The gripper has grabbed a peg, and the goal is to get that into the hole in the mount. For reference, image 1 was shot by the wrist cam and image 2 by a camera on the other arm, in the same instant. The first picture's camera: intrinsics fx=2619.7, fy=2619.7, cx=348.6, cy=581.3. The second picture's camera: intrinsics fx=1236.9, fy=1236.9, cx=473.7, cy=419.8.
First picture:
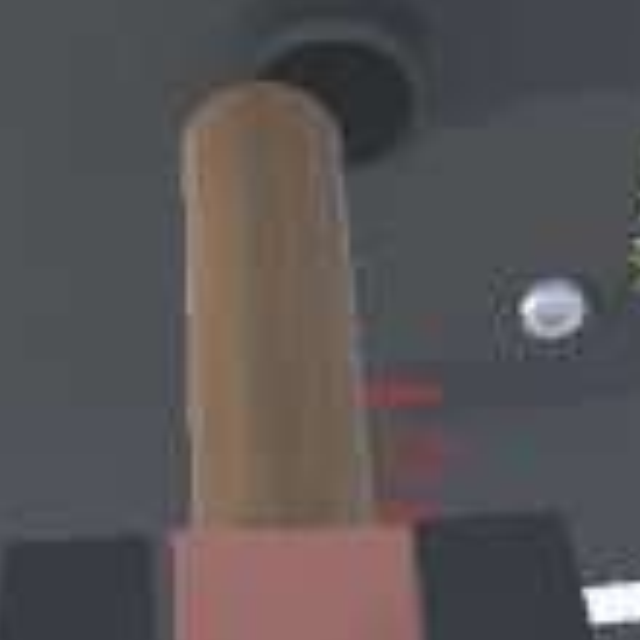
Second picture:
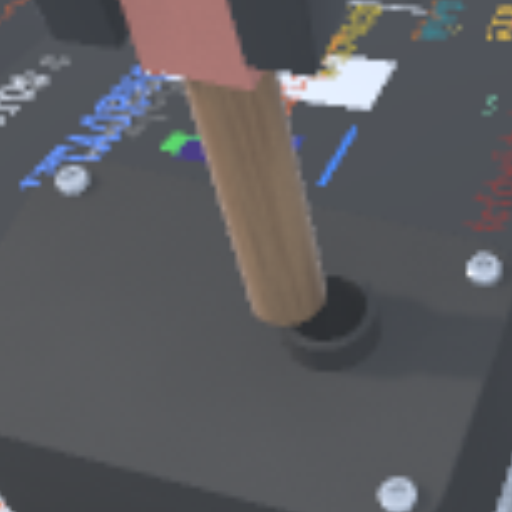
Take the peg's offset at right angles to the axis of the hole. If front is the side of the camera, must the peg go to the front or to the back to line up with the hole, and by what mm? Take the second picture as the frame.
To the front, 1.6 mm.
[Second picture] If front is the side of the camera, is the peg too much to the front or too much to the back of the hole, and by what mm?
Too much to the back, 1.6 mm.
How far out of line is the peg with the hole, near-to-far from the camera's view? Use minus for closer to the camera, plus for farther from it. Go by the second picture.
+1.6 mm
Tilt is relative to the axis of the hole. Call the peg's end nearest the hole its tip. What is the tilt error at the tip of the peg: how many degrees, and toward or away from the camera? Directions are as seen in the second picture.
2° toward the camera
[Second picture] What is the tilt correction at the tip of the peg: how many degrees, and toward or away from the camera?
2° away from the camera
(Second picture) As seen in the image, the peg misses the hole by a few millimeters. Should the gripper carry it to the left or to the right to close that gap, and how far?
To the right, 4.4 mm
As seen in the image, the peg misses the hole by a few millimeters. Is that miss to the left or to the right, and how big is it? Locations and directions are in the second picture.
To the left, 4.4 mm
